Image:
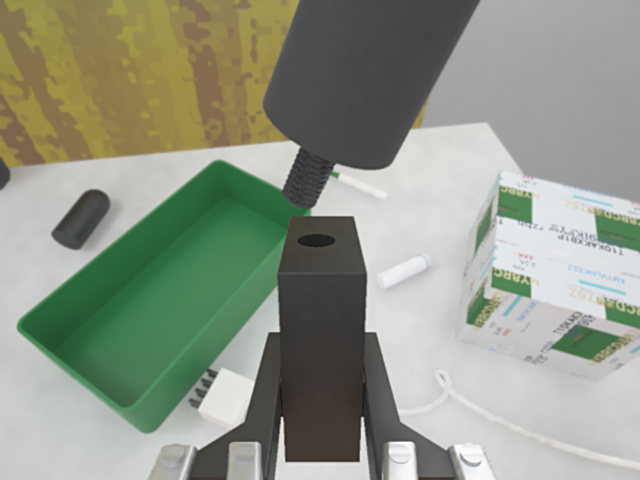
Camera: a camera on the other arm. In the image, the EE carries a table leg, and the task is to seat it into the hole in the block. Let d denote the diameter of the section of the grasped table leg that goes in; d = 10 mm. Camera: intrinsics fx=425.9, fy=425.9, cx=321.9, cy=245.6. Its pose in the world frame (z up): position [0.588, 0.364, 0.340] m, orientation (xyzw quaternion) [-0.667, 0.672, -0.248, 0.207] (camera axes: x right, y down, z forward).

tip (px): (298, 197)
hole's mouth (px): (316, 240)
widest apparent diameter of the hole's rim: 38 px
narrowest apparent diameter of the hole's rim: 13 px
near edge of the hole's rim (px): (316, 247)
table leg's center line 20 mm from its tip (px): (328, 132)
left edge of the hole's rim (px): (297, 240)
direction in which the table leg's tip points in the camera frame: [-0.38, 0.70, 0.60]
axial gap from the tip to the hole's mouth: 13 mm
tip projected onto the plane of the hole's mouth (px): (299, 242)
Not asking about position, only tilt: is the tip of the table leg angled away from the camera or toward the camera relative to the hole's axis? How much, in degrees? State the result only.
20° away
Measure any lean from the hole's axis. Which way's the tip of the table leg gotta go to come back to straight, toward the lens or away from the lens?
Toward
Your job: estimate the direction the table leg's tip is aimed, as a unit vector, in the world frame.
[-0.18, 0.34, -0.92]
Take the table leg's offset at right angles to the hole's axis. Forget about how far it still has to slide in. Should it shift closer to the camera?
No
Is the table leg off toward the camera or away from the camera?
toward the camera
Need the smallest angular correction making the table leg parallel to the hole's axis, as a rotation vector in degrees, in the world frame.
[-19, 20, 11]
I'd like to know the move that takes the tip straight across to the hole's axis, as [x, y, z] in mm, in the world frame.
[1.6, -4.6, -0.8]
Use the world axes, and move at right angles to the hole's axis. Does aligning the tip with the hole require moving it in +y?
no
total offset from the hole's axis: 5 mm
